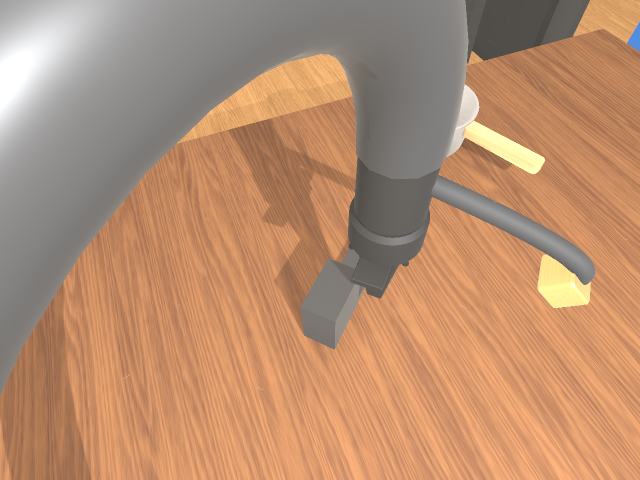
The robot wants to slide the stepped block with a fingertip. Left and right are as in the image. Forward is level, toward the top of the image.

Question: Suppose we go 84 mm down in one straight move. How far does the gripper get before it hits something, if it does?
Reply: All the way
